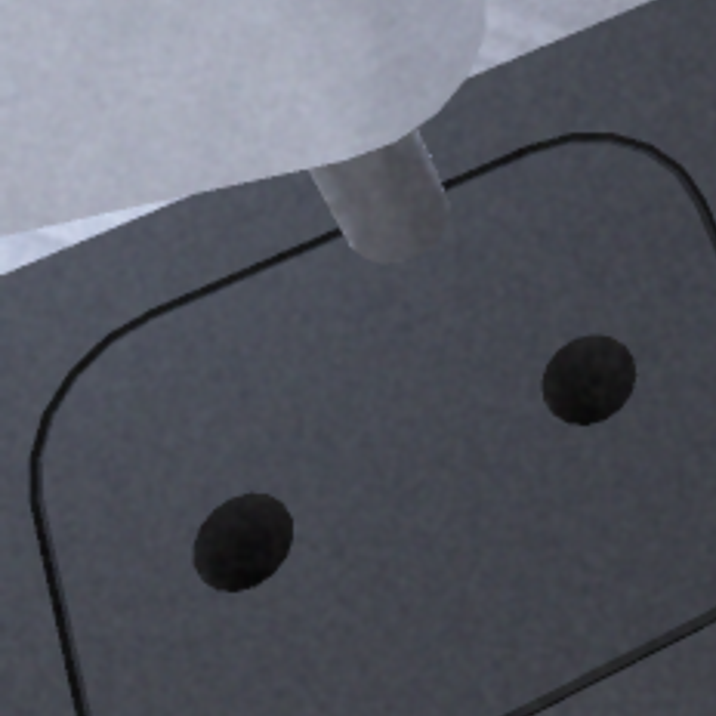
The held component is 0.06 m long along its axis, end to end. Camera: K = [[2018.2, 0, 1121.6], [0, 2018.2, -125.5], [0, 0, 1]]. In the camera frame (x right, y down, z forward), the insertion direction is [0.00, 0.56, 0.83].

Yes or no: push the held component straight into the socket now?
No. Swing the held component's rear end 5 deg to the left, pivoting on its bottom. Turn it 10 deg anticlockwise, as seen from its rear end. Shift the held component 2 mm to the right and 1 mm toward the top of the picture. Then push it straight in.
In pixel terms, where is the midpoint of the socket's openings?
[420, 458]
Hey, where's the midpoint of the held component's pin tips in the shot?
[165, 275]
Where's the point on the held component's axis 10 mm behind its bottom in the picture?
[85, 168]
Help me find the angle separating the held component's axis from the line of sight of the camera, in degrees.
30
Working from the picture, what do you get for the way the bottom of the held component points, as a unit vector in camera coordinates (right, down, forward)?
[-0.08, 0.57, 0.82]
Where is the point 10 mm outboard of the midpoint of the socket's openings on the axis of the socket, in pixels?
[361, 393]
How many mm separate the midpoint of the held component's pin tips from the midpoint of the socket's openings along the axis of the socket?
28 mm
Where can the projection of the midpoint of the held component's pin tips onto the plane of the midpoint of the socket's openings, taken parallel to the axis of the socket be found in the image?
[369, 481]
